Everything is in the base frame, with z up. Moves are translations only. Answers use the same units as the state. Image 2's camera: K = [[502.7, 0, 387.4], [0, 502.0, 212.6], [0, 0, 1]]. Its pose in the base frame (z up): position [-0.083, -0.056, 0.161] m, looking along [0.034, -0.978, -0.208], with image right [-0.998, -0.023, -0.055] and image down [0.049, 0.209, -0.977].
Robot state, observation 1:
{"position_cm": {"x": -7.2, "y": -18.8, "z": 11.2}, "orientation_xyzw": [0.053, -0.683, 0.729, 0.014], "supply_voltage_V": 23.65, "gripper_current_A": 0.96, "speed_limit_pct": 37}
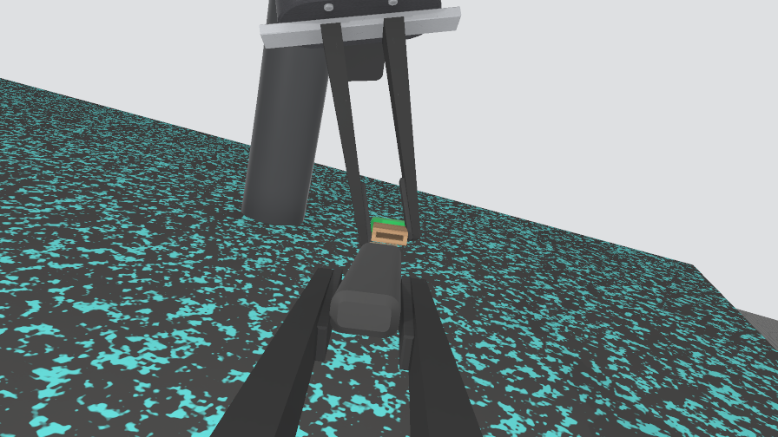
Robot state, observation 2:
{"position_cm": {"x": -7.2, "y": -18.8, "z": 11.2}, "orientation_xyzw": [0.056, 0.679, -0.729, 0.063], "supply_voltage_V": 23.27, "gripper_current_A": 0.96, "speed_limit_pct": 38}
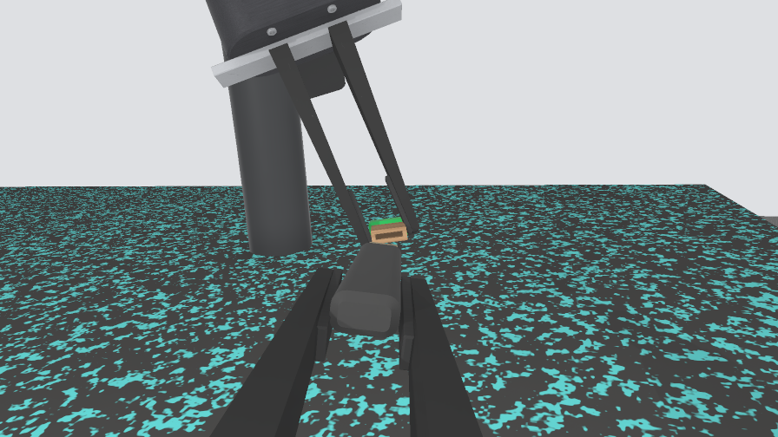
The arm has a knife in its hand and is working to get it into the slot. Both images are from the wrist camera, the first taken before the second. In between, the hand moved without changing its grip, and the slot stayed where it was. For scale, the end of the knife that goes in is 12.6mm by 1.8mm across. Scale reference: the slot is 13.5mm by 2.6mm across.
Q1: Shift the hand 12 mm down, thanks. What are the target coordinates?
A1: {"x": -7.2, "y": -18.8, "z": 10.0}
